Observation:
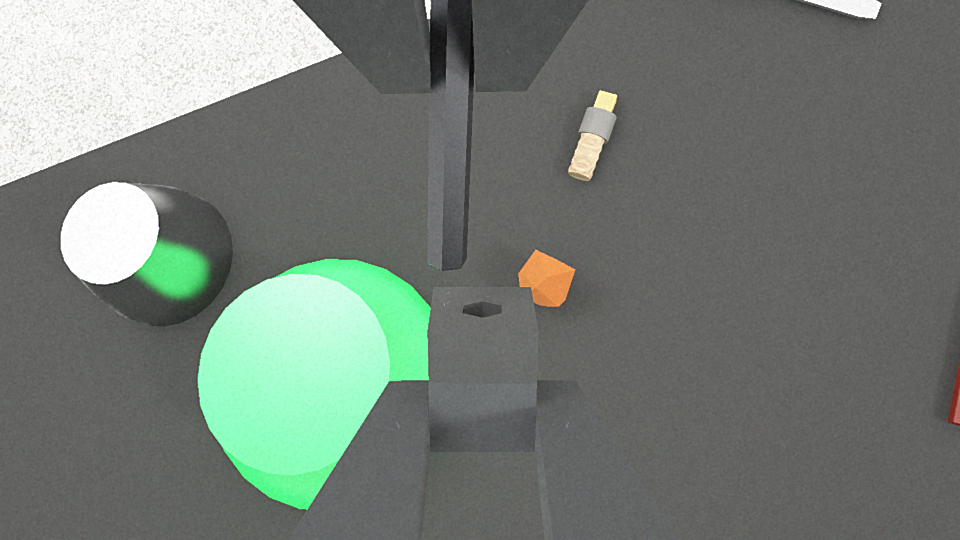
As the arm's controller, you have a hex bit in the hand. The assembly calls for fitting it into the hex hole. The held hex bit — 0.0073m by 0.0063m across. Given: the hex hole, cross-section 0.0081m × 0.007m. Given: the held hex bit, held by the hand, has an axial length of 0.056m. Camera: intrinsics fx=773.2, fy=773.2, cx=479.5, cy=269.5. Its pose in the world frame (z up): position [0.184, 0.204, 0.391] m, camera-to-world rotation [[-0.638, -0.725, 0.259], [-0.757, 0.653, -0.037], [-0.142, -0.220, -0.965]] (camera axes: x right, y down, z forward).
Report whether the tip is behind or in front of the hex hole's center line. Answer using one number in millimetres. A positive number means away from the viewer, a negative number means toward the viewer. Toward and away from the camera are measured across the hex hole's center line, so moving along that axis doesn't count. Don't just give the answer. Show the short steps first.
Tip at (447, 262), hex hole at (482, 307)
Gap along the axis ≈ 8.1 mm
Pushed straight in, it lands at (447, 304)
Its miss has a component of 3.4 px away from the viewer
Scale that way ≈ 2.16 px/mm
Offset = 3.4 / 2.16 = 1.6 mm
Answer: +1.6
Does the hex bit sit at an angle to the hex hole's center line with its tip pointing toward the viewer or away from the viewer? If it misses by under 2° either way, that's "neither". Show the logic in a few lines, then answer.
If it were straight, the hex bit would be seen about 70° from end-on
It's seen about 61° from end-on
Its rear end leans 70 - 61 = 9° toward the viewer, so its tip points away from the viewer
Answer: away
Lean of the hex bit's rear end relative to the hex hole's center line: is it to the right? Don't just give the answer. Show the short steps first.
Tip at (447, 262)
30 mm back along its center line: (451, 97)
If it were straight, that would be at (444, 91)
The difference has a component of 7.6 px to the right
At about 6.18 px/mm, that's 7.6 / 6.18 = 1.2 mm
Its rear end leans asin(1.2 / 30) = 2° that way, so its tip points to the left
Answer: yes
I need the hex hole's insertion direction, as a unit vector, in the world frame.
[-0.59, 0.60, -0.54]
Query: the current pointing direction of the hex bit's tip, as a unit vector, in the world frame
[-0.48, 0.58, -0.66]
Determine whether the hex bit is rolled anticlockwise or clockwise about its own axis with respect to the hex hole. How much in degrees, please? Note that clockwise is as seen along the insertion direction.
13° clockwise
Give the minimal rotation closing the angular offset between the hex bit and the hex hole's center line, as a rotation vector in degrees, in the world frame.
[5, 8, 3]
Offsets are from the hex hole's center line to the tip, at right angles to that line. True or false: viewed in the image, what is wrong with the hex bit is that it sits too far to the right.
False
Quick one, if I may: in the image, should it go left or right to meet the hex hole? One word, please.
right
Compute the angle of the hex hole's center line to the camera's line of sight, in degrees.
67
